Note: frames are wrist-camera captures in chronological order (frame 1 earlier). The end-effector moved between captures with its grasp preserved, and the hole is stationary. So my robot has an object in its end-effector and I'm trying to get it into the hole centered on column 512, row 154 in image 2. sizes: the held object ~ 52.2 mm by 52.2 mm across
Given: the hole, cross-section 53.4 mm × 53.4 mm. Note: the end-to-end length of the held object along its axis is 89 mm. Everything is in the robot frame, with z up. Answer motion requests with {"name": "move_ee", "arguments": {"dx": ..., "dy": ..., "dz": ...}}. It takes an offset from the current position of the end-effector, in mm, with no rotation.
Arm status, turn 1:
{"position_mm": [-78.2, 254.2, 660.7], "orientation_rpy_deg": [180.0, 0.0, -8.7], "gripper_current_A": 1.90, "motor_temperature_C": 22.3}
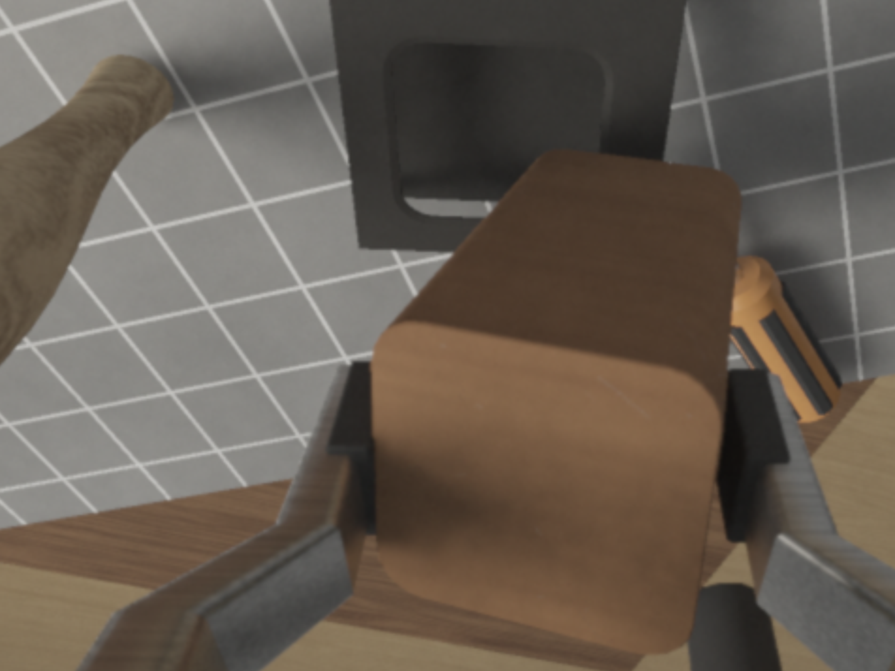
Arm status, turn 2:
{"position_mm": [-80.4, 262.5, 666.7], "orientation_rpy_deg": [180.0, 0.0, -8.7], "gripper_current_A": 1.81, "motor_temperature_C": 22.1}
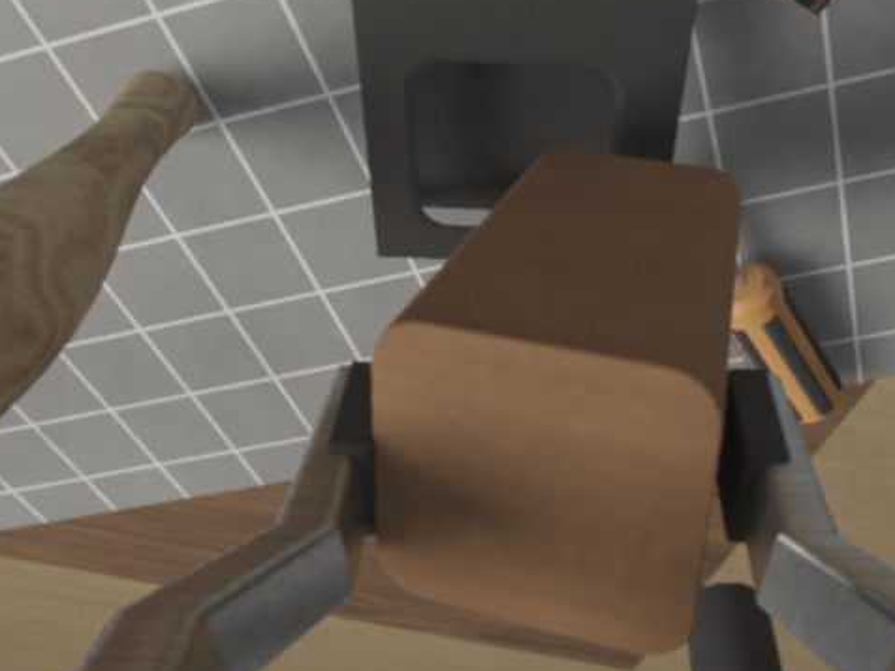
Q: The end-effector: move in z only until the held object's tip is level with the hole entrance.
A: {"name": "move_ee", "arguments": {"dx": 0.0, "dy": 0.0, "dz": -27.6}}
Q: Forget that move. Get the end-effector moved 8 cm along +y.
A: {"name": "move_ee", "arguments": {"dx": 0.0, "dy": 80.0, "dz": 0.0}}
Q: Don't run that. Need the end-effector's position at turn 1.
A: [-78.2, 254.2, 660.7]
